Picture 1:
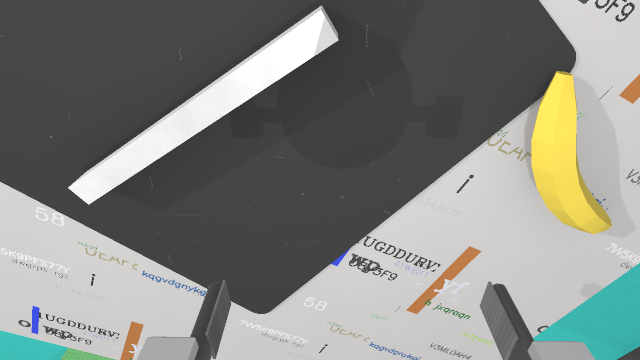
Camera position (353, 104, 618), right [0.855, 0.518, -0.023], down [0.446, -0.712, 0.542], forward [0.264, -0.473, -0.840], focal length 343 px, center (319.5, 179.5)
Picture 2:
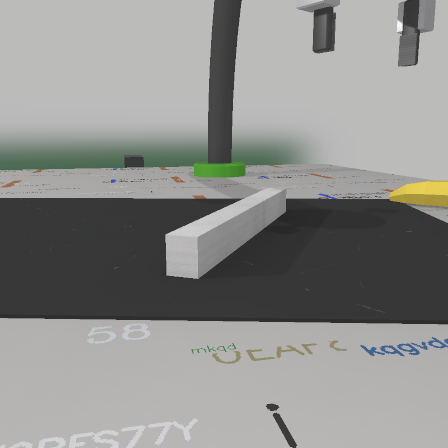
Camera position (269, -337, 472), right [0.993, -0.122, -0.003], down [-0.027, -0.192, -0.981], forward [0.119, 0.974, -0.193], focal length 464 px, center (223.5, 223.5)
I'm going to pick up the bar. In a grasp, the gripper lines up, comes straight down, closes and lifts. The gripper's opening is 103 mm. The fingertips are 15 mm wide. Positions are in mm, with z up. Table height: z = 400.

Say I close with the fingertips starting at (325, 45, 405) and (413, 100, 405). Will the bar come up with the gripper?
No
